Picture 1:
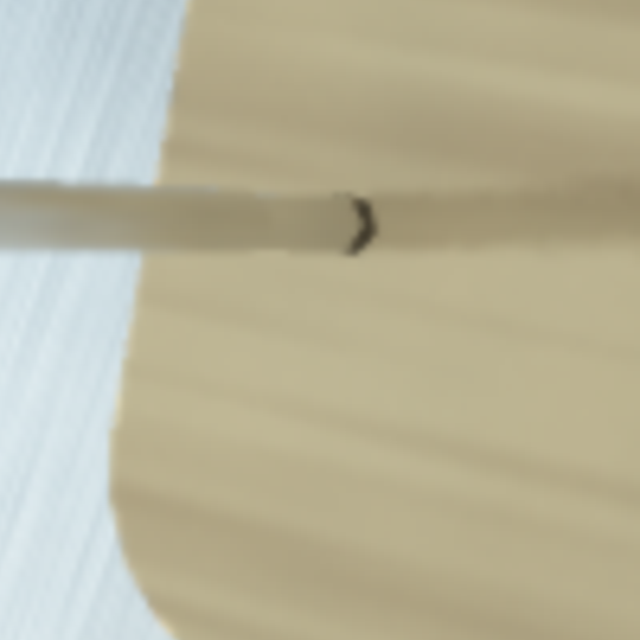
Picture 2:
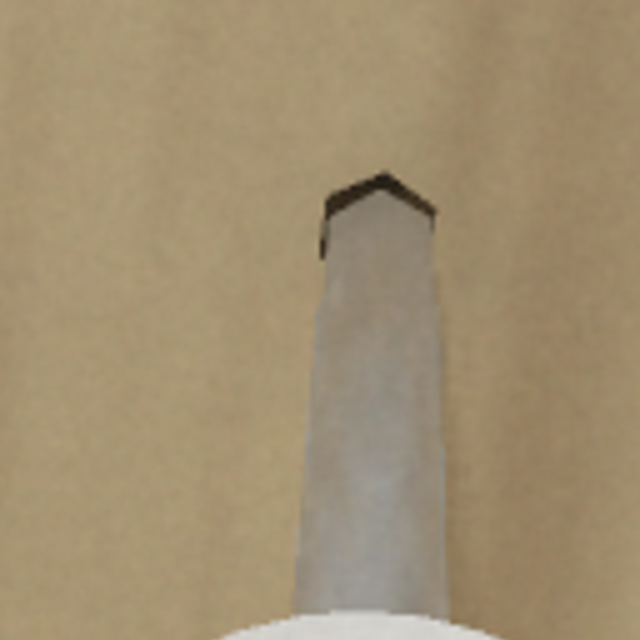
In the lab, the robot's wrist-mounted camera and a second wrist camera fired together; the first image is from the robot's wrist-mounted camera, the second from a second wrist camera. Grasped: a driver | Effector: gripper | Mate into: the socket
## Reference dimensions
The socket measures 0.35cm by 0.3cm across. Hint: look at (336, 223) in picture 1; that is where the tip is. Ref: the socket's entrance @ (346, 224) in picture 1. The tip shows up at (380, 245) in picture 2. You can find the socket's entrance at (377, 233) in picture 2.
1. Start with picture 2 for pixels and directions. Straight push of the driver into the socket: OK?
No. Swing the driver's rear end 3° toward the bottom of the picture, pivoting on its tip. Turn it 7° clockwise, as seen from its rear end. Then guide it straight in.
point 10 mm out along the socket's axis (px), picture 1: (262, 220)
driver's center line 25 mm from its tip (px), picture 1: (77, 217)
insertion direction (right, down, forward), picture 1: [0.57, 0.06, 0.82]
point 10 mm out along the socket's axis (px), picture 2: (380, 332)
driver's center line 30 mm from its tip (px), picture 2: (372, 529)
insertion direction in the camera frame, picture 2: [0.00, -0.29, 0.96]
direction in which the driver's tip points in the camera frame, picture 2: [0.01, -0.24, 0.97]
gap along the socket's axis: 1.3 mm
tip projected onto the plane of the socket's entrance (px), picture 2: (379, 233)
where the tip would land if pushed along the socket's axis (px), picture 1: (346, 223)
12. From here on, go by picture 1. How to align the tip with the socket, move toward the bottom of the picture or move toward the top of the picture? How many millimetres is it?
down, 0.1 mm
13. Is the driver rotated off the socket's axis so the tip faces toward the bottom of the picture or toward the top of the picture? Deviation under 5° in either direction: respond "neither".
neither
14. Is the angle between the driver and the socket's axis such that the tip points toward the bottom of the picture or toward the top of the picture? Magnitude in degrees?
up, 1°
